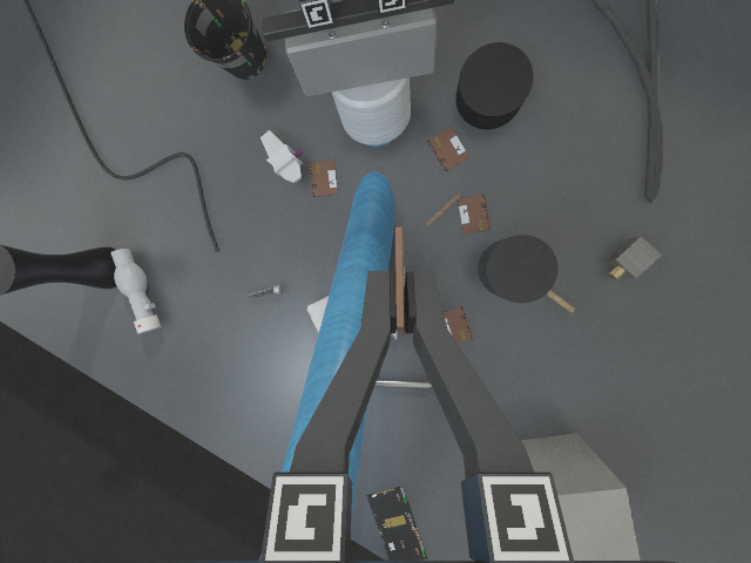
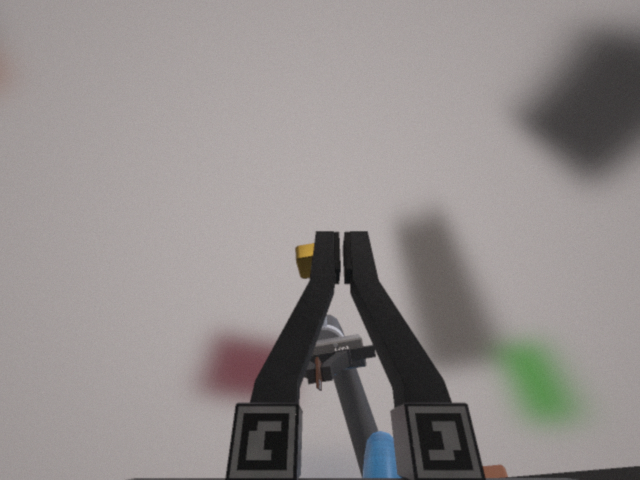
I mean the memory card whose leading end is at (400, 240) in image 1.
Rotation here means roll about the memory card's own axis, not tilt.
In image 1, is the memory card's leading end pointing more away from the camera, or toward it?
away
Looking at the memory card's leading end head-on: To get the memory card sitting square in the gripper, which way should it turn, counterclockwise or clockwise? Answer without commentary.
counterclockwise
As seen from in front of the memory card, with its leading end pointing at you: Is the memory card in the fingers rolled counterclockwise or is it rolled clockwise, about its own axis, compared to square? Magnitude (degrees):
6° clockwise
